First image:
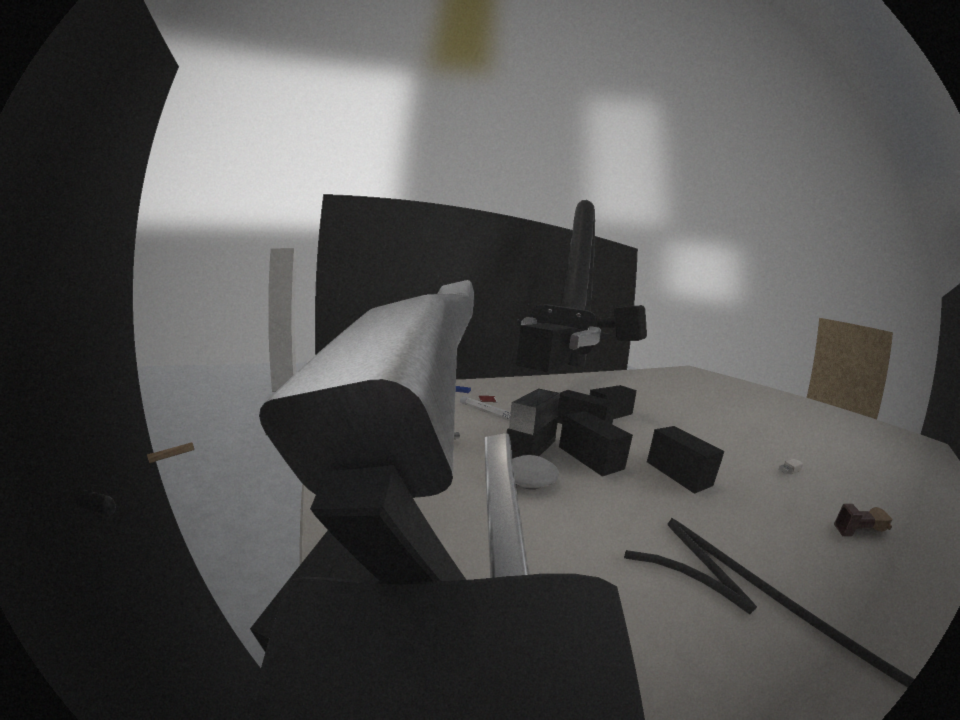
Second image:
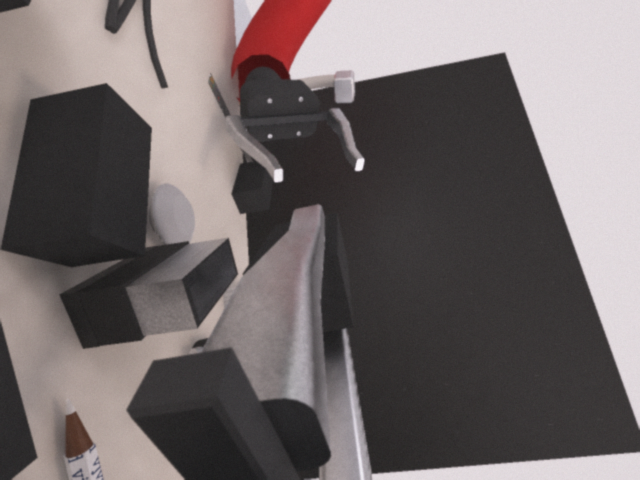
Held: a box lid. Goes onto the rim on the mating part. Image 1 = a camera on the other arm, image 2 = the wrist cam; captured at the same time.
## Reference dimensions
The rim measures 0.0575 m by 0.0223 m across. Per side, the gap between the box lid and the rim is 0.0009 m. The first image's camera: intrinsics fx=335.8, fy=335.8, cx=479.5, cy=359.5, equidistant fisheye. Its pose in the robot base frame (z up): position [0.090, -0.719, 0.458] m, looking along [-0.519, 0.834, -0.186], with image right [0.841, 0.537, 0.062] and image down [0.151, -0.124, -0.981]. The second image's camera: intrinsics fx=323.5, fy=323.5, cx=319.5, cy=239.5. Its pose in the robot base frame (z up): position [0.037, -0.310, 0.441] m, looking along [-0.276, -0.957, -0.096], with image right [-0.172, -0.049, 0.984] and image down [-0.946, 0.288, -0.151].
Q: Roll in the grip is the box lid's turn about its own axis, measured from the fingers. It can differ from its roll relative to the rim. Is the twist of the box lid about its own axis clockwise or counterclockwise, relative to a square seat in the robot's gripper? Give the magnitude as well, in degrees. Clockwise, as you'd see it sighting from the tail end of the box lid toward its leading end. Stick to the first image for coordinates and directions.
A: 12 deg clockwise

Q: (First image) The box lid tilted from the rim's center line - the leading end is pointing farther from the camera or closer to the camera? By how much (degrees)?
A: 1 deg farther

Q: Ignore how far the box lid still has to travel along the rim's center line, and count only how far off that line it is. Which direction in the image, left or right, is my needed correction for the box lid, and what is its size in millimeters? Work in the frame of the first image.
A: Left, 3.6 mm

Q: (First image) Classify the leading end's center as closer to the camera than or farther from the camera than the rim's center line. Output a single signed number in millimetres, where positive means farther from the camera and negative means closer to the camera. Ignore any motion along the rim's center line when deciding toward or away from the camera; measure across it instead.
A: 7.8

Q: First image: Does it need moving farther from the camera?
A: No.

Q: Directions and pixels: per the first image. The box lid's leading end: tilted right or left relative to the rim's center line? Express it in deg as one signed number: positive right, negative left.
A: -3

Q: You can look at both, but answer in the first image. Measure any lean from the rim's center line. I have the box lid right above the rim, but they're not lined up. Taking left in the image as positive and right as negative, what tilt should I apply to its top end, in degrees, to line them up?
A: 3°

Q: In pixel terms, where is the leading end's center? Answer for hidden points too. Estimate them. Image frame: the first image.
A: (545, 363)

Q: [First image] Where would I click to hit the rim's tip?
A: (537, 397)

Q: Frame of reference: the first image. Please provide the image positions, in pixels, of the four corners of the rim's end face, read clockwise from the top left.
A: (511, 402), (538, 388), (559, 392), (536, 407)

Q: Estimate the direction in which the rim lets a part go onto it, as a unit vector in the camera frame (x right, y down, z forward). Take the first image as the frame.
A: [-0.06, 0.98, 0.19]

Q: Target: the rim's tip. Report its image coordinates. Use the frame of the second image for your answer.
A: (215, 276)

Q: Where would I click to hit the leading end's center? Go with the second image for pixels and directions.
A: (270, 273)

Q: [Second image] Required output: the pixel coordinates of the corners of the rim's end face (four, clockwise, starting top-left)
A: (181, 278), (228, 237), (238, 274), (197, 328)

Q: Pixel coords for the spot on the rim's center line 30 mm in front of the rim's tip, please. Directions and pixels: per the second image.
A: (275, 267)

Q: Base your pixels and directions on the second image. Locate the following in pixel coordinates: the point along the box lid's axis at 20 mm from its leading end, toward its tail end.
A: (313, 264)

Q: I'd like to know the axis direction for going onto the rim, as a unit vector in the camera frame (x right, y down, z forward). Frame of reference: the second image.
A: [-0.98, 0.15, 0.10]

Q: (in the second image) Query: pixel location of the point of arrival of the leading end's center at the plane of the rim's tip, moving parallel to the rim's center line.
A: (208, 282)

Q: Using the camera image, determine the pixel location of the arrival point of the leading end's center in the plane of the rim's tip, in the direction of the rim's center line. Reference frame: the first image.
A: (541, 395)

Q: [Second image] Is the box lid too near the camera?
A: Yes

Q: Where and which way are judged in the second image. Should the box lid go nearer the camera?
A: No
